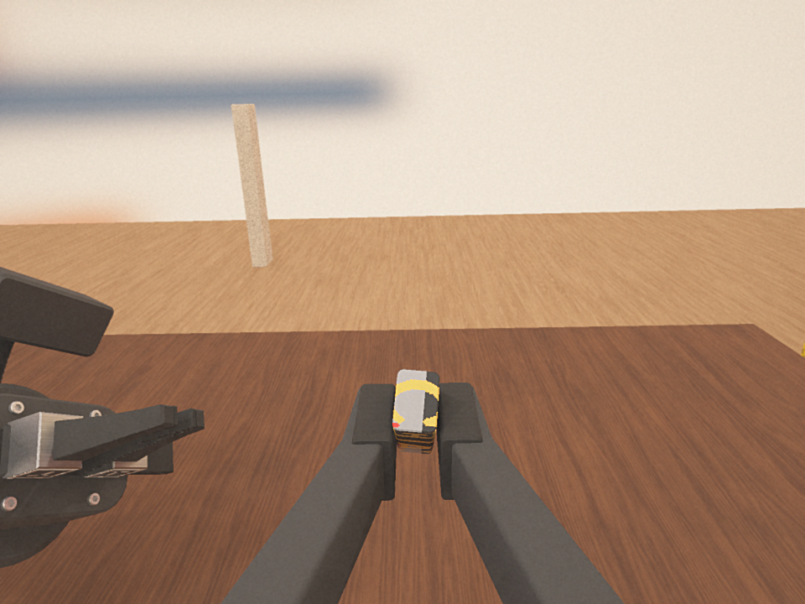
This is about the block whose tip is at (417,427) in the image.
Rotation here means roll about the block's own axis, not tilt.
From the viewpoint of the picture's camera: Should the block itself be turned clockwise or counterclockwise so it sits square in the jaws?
counterclockwise
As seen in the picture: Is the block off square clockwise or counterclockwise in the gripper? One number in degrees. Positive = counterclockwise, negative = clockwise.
-6
